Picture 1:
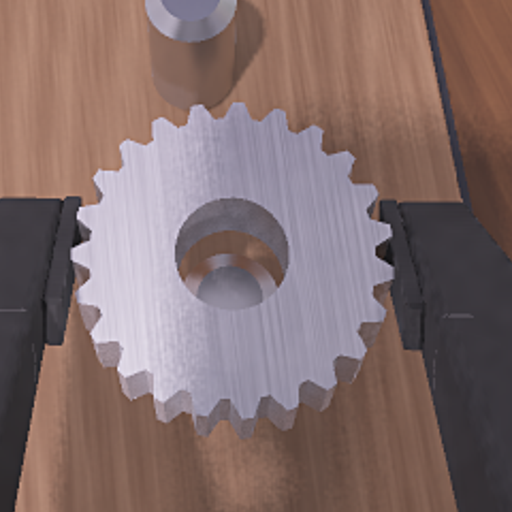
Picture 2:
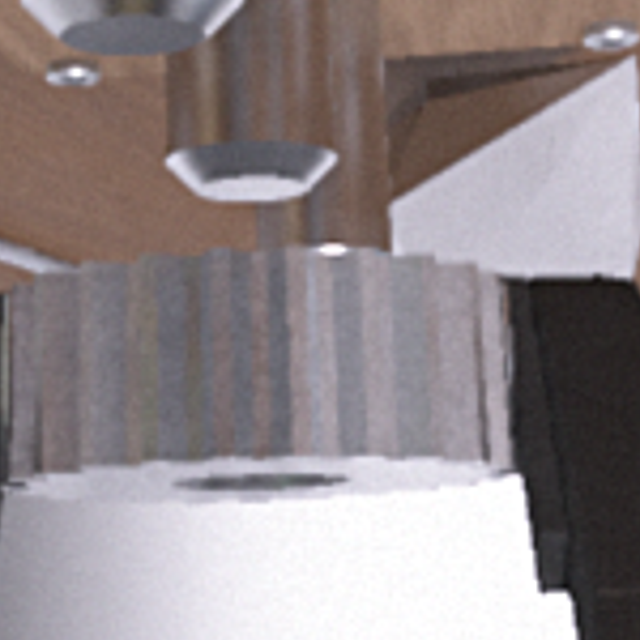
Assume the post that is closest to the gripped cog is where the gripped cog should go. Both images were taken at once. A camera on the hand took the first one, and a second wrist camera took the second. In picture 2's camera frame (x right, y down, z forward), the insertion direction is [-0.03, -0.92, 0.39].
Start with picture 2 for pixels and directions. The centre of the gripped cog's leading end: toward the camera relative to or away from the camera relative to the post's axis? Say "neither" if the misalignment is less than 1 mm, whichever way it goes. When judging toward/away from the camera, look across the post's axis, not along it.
neither

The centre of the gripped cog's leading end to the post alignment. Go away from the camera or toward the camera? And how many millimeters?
0 mm
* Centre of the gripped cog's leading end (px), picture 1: (230, 282)
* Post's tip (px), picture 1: (229, 298)
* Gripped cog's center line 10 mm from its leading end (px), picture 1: (231, 256)
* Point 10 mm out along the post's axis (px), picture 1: (230, 274)
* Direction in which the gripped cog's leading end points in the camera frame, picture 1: [0.05, 0.45, 0.89]
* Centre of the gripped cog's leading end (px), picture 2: (254, 293)
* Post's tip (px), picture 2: (252, 189)
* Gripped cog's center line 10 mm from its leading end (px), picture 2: (259, 460)
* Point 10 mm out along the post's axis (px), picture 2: (256, 350)
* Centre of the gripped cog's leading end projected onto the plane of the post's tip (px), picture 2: (251, 189)
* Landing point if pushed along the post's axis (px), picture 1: (229, 298)
